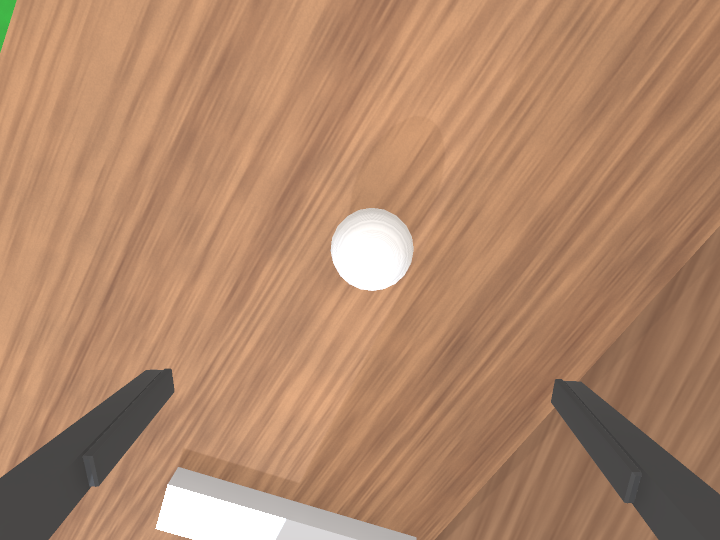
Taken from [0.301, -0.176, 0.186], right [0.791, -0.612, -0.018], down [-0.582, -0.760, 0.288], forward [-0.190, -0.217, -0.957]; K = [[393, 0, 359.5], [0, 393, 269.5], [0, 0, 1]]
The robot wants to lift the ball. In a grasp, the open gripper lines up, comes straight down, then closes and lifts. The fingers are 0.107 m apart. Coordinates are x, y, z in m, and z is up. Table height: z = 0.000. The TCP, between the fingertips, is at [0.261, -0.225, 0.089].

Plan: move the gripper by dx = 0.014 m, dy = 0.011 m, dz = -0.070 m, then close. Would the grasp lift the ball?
Yes
